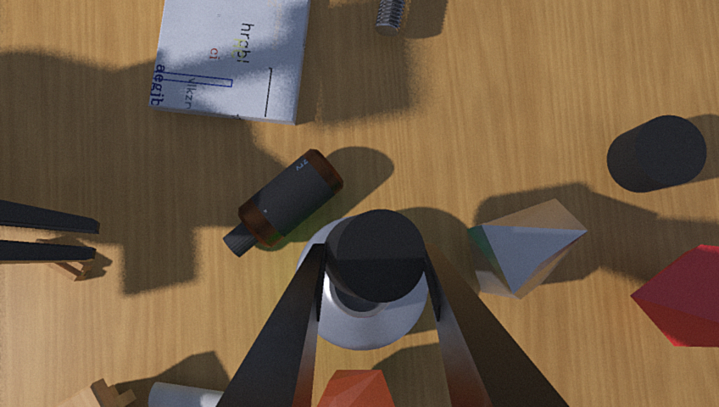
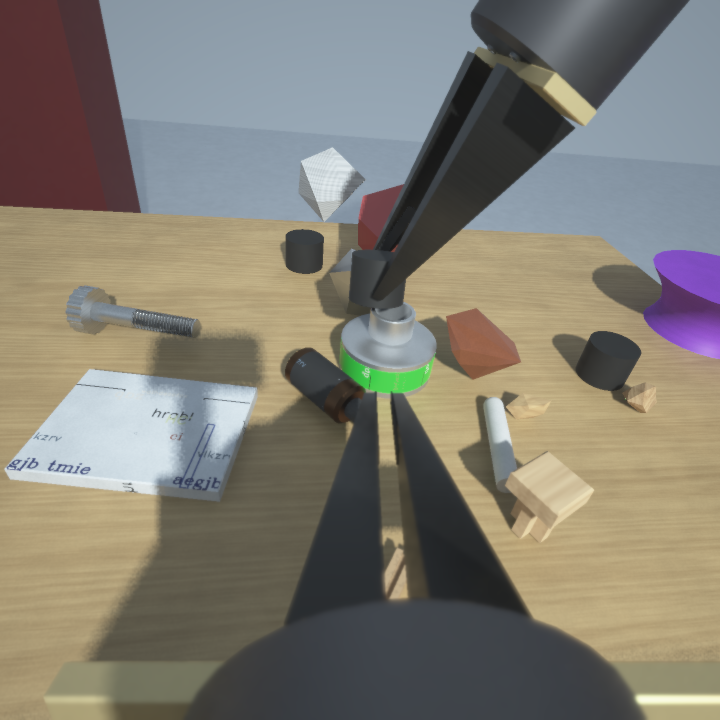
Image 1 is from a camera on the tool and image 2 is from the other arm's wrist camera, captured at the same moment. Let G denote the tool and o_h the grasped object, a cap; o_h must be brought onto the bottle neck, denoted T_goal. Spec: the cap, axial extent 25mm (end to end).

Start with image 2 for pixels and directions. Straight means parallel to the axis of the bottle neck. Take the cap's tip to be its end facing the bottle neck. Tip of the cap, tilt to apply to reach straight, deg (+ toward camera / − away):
-14°

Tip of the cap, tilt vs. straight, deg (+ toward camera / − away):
14°

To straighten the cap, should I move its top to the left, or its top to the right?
Top to the right

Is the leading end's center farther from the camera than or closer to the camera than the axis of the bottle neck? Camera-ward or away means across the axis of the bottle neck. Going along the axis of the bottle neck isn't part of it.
Closer

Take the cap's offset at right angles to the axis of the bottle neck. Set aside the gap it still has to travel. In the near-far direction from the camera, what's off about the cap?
It's too near the camera.

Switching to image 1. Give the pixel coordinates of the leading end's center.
x=362, y=255

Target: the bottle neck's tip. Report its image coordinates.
x=362, y=284

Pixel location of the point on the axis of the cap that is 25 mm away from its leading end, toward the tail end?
x=382, y=255

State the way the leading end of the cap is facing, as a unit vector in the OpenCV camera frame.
[-0.25, 0.09, 0.96]

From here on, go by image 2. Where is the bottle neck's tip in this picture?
x=393, y=310

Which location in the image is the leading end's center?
x=375, y=300

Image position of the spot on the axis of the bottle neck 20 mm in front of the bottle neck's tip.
x=398, y=278

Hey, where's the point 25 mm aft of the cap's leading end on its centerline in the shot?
x=380, y=255

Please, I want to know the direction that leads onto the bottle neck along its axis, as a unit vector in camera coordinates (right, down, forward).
[-0.10, 0.79, 0.61]

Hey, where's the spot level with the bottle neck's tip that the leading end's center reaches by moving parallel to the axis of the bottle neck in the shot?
x=374, y=309

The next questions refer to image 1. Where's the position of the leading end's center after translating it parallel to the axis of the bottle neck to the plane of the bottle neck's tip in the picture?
x=362, y=256

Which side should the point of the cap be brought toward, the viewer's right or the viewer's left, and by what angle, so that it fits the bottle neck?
The viewer's right, 14°

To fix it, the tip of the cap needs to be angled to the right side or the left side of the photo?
It needs to be angled to the right side.
